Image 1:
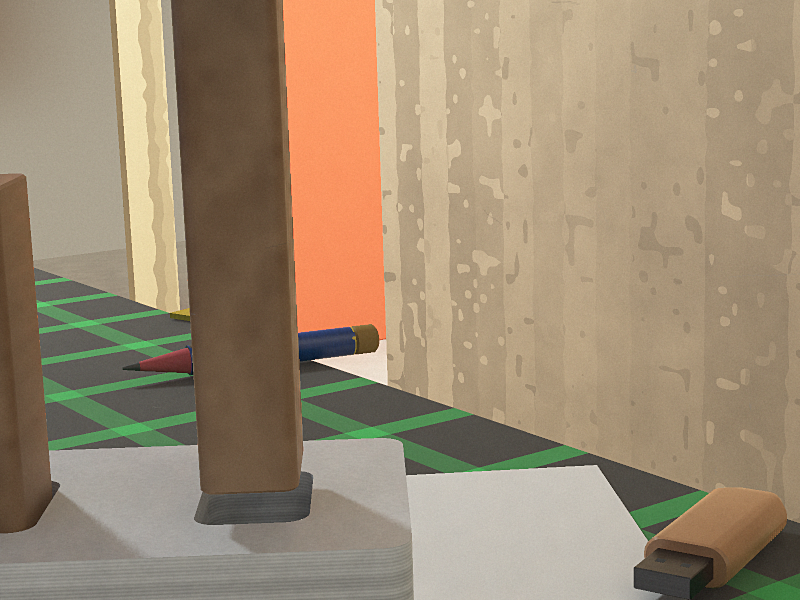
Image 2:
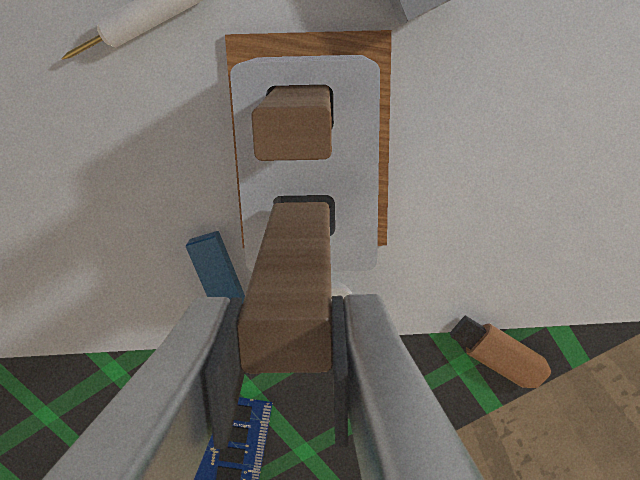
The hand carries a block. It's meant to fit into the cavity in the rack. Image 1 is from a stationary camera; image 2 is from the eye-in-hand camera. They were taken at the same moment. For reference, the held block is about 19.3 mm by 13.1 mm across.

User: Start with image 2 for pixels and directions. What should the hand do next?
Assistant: It's lined up and straight, so push it straight in.
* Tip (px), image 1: (254, 471)
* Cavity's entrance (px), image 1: (256, 496)
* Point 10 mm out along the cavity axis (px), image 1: (252, 427)
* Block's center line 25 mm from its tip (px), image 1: (244, 293)
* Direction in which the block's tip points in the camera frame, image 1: [0.03, 0.98, 0.20]
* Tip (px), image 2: (301, 220)
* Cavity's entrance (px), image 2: (304, 216)
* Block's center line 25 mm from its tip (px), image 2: (297, 247)
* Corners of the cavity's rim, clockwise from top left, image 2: (271, 195), (334, 194), (335, 236), (274, 238)
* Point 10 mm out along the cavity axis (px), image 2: (302, 226)
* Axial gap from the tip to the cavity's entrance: 4 mm
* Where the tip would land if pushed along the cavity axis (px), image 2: (301, 216)
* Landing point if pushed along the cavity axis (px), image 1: (255, 498)

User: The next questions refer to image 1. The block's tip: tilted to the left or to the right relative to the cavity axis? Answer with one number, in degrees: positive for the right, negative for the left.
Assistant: 0
